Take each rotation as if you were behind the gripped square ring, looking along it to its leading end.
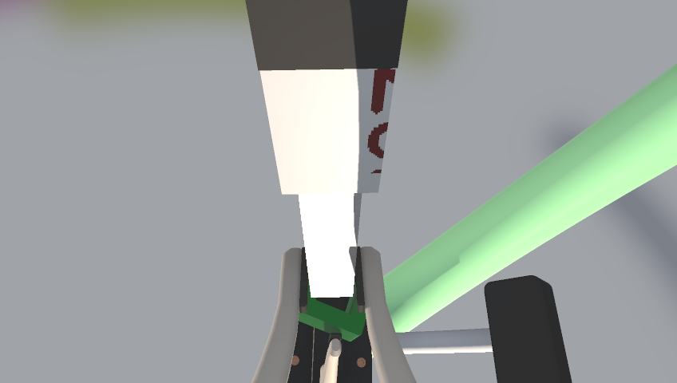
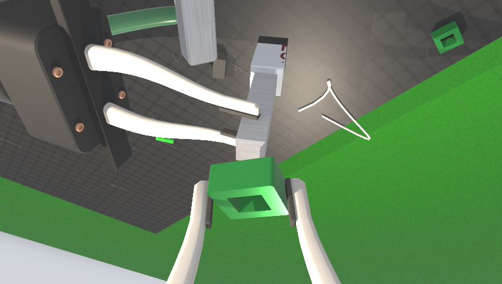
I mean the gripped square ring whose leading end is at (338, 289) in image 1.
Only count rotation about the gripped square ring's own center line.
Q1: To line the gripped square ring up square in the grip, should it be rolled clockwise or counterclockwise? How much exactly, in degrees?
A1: clockwise, 18 deg
